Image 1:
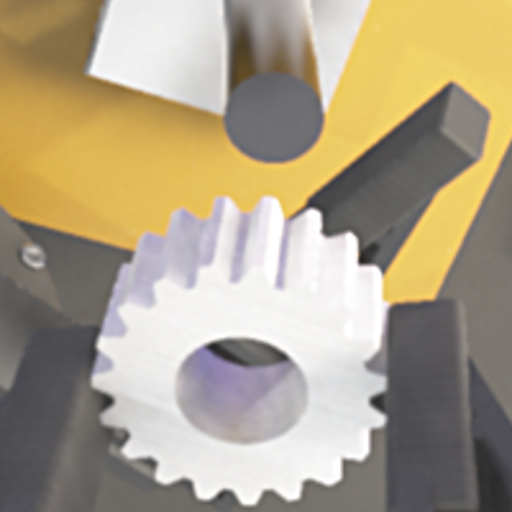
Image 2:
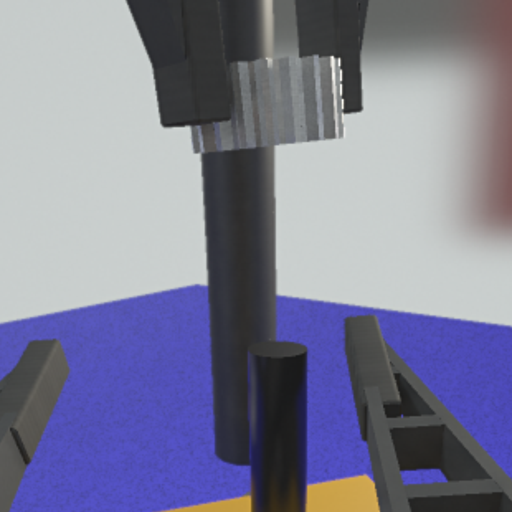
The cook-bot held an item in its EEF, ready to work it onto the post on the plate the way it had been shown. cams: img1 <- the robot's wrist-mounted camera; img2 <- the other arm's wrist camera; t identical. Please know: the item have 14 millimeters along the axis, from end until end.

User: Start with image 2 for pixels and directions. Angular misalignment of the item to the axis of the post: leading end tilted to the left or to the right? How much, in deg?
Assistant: right, 5.1°

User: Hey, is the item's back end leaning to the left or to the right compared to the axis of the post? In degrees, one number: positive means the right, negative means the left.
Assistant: -5.1

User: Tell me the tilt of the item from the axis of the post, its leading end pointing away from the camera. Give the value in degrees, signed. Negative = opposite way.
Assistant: 3.0

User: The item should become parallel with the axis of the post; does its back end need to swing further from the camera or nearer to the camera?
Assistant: further

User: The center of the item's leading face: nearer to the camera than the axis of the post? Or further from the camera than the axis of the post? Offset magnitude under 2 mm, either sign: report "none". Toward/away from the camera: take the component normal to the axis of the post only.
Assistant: nearer

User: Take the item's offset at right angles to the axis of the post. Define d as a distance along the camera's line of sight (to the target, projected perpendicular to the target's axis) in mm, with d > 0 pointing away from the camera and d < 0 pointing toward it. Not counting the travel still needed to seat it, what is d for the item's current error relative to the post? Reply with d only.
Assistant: -4.3
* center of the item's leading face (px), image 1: (252, 316)
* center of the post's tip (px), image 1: (274, 119)
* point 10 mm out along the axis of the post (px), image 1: (276, 154)
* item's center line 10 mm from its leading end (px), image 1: (244, 369)
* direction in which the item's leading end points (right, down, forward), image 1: [-0.01, -0.58, 0.82]
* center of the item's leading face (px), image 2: (268, 145)
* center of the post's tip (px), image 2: (277, 348)
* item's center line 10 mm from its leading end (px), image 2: (263, 92)
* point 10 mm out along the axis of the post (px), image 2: (277, 305)
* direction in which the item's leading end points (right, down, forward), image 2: [0.10, 0.94, 0.32]
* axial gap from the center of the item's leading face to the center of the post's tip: 43.5 mm
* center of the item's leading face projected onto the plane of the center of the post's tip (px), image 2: (270, 354)
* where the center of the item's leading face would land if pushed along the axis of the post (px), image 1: (245, 135)
